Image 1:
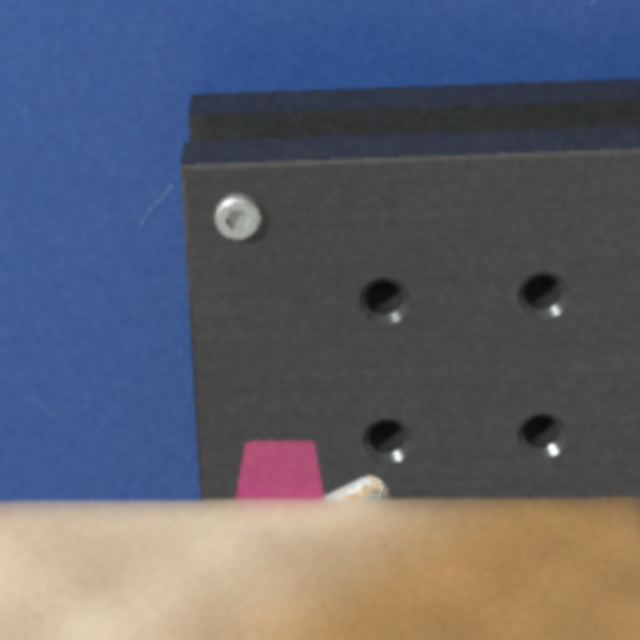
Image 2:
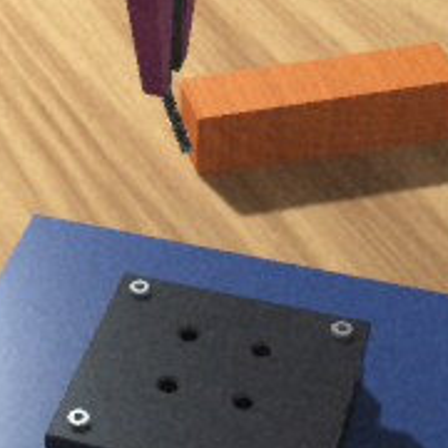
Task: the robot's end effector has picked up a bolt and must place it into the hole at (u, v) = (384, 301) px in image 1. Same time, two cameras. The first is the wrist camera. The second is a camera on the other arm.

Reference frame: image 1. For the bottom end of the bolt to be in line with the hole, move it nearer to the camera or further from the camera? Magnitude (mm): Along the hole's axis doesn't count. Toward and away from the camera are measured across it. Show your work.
Image 1: tip at (372, 495), hole at (384, 301)
Image 2: tip at (187, 151), hole at (189, 333)
Let g be the gap along the axis, d the offset away from image 1's camera, and s the offset to the right in image 1
s ≈ -2.8 mm
In image 1 it looks 14.2 mm out along the axis: 0.47 g + 0.88 d + 0.02 s = 14.2
In image 2 it looks 36.9 mm out along the axis: 0.73 g - 0.68 d - 0.12 s = 36.9
Solving: g = 43.5 mm, d = -7.0 mm
Answer: further, 7.0 mm
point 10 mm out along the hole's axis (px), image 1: (390, 350)
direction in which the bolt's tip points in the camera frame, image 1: [0.47, 0.07, 0.88]
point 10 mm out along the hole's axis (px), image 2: (190, 299)
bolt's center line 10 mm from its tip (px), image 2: (170, 105)
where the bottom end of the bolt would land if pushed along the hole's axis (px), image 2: (183, 309)
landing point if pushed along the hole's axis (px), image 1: (350, 239)
